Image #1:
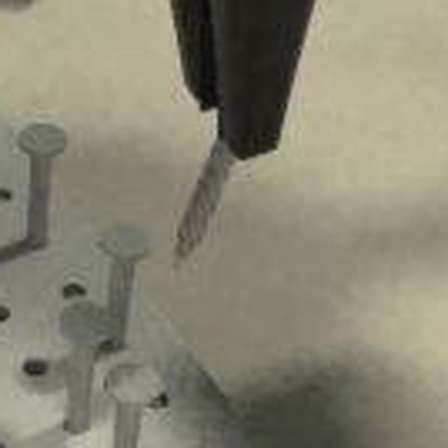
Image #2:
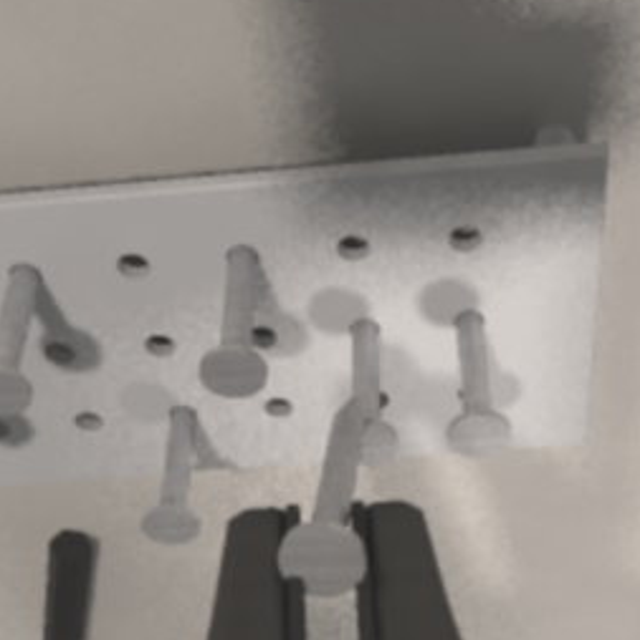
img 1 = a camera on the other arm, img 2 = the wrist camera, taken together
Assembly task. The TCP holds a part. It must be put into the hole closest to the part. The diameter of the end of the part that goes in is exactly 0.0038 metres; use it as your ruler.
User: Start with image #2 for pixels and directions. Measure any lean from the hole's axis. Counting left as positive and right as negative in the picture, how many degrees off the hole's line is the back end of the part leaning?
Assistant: 5°
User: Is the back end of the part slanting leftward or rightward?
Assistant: It slants leftward.
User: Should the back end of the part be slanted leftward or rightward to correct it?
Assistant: It should be slanted rightward.
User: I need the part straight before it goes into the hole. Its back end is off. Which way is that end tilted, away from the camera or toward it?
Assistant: Toward the camera.
